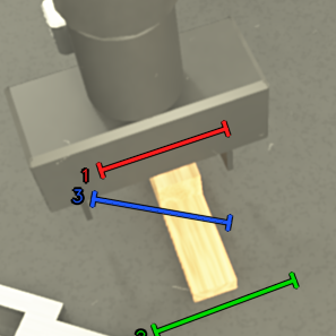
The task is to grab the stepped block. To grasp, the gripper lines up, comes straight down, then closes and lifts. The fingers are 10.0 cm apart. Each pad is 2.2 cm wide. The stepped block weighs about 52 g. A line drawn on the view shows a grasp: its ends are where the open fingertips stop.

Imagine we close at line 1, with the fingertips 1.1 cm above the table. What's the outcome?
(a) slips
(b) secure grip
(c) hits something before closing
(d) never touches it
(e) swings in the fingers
b
